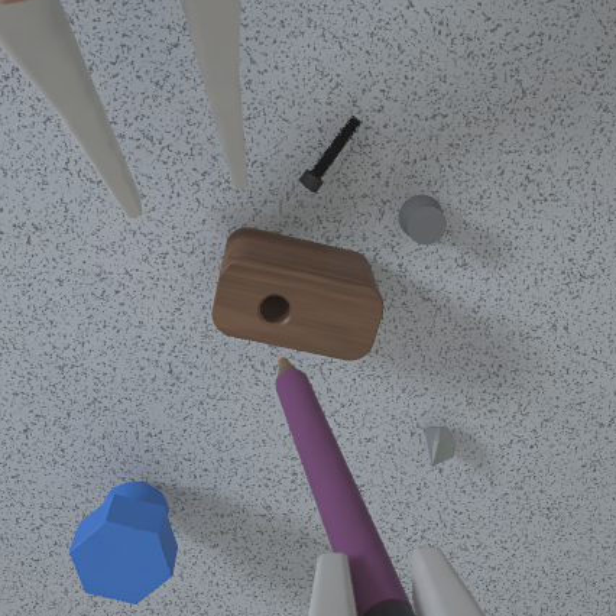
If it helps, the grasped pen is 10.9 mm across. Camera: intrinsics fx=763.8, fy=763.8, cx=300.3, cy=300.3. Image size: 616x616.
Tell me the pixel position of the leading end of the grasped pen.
x=280, y=354
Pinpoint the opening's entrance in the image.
x=275, y=310
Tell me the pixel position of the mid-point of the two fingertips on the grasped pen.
x=380, y=579
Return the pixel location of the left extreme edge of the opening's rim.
x=259, y=310
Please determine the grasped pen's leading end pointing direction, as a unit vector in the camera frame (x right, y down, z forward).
[-0.18, -0.33, 0.93]
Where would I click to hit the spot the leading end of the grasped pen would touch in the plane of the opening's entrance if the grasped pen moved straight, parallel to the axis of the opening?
x=279, y=315
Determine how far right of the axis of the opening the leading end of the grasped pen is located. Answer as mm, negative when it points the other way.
2
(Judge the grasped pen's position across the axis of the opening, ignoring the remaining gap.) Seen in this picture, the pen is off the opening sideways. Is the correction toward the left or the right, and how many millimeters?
Toward the left, 2 mm
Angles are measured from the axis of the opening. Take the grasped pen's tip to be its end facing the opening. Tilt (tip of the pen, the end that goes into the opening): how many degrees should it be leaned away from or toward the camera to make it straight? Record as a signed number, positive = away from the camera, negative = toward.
-2°
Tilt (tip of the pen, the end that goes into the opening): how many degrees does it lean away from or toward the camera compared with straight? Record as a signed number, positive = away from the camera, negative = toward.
2°
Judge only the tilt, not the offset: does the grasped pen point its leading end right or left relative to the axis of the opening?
Left
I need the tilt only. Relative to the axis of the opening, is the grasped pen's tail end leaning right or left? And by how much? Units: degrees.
9° right
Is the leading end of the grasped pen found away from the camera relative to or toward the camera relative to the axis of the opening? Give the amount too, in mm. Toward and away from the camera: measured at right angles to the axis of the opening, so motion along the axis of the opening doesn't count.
2 mm away
